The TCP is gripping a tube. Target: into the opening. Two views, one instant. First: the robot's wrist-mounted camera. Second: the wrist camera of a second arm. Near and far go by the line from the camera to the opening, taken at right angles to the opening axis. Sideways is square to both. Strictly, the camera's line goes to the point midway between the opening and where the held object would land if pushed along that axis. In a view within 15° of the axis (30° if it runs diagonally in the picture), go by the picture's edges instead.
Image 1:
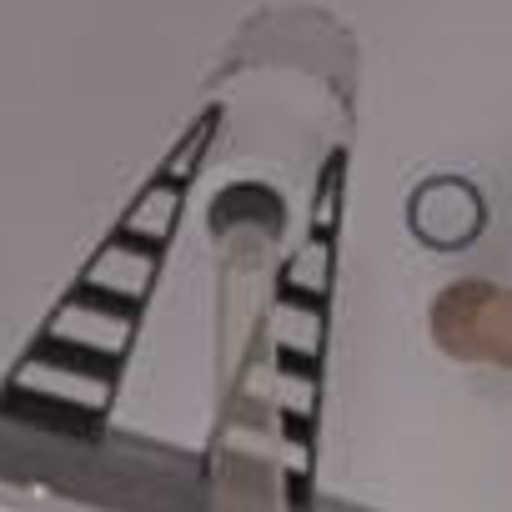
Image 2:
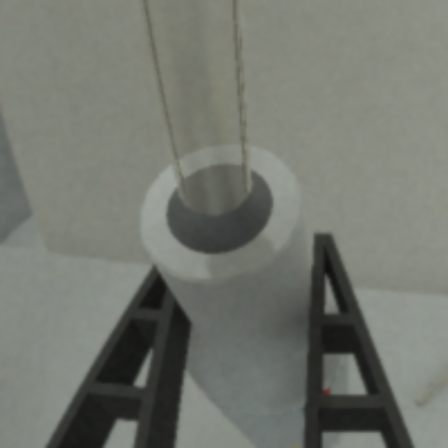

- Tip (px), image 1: (245, 245)
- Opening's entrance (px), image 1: (247, 217)
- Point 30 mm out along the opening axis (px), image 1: (225, 294)
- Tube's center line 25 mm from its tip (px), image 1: (245, 317)
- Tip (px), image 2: (214, 184)
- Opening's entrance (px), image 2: (218, 206)
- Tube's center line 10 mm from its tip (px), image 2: (204, 114)
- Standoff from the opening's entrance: 6.7 mm
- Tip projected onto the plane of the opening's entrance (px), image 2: (226, 220)
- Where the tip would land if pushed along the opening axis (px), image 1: (249, 230)
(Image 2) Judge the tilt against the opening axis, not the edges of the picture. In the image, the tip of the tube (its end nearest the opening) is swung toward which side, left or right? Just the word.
left
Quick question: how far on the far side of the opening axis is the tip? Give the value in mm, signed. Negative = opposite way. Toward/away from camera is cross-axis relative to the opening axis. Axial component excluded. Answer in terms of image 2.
-2.2
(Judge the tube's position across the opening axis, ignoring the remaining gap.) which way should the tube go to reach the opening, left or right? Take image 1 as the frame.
left
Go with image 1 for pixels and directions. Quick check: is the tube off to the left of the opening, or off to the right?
It's off to the right.
